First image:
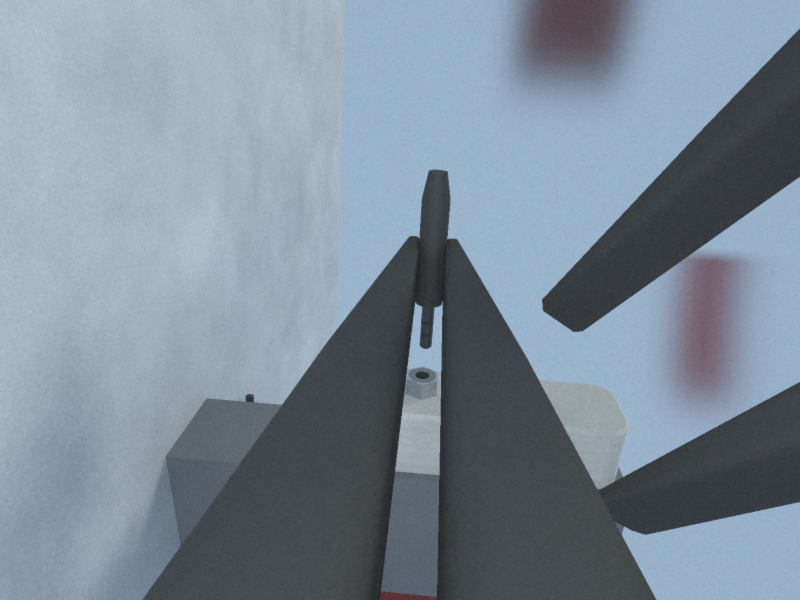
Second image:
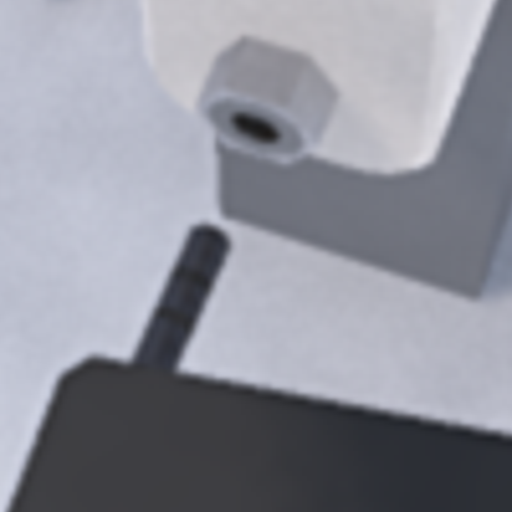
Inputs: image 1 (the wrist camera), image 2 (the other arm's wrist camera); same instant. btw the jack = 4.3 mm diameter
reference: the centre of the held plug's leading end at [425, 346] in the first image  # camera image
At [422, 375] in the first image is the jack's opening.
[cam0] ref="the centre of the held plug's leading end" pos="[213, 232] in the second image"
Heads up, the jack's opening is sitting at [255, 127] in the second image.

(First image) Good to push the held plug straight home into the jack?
Yes. It's lined up and straight, so push it straight in.
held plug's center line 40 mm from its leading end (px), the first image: [435, 210]
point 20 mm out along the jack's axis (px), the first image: [426, 314]
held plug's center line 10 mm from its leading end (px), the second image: [163, 344]
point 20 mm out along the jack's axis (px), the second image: [162, 349]
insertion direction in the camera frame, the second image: [0.34, -0.83, 0.44]
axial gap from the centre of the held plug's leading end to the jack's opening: 10 mm
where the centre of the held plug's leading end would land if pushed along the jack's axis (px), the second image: [258, 126]
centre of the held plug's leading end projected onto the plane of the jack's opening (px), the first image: [423, 375]
